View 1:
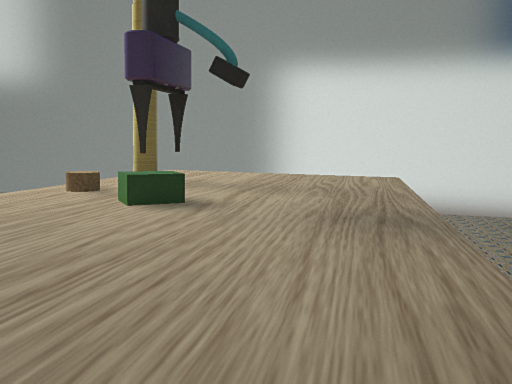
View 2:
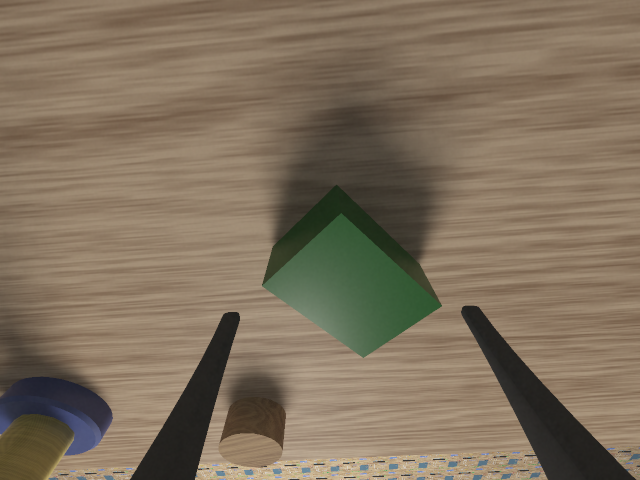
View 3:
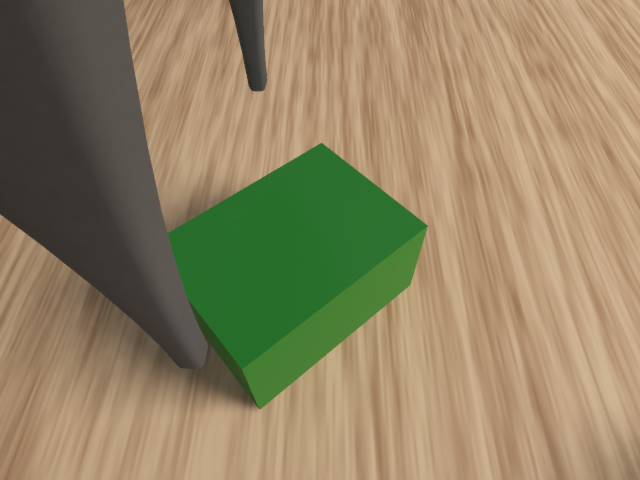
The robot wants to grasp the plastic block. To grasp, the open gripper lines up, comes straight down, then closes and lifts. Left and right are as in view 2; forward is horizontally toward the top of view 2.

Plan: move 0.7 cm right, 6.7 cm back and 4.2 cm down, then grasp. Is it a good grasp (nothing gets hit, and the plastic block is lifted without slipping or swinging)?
No

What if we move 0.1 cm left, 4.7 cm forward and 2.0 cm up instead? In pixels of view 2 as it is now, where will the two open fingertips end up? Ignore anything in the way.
[199, 246] and [522, 236]

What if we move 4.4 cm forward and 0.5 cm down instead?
[227, 219] and [482, 211]

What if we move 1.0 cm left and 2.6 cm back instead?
[225, 356] and [427, 351]
